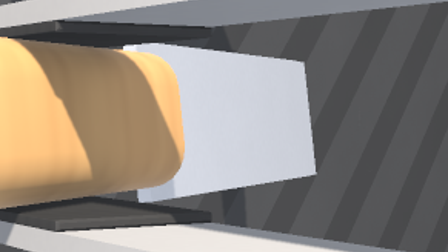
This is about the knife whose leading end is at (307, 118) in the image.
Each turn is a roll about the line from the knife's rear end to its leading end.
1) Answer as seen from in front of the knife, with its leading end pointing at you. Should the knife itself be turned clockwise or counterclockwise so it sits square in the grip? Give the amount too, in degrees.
Counterclockwise, 6°
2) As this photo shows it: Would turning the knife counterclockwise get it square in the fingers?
No
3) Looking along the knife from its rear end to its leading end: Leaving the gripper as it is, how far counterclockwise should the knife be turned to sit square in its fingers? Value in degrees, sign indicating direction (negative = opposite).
-6
